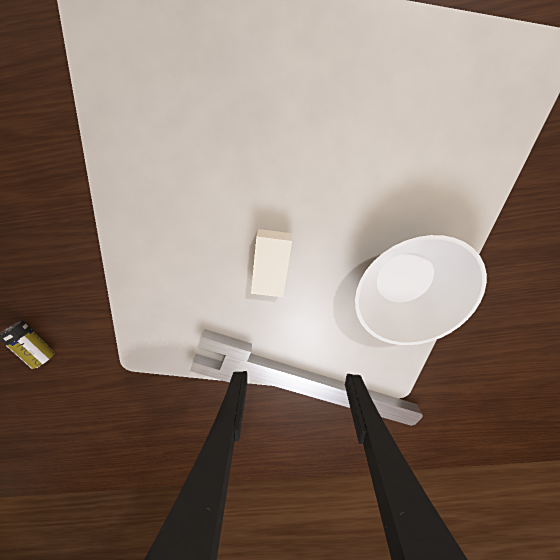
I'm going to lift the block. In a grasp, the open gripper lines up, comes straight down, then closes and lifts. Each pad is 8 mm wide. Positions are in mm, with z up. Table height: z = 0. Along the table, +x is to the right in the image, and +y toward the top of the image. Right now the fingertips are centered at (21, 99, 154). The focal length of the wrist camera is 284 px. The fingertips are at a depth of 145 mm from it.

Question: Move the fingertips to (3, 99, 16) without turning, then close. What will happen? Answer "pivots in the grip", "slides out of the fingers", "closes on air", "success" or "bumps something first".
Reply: success

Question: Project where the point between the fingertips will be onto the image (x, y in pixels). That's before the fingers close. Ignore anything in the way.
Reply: (270, 264)
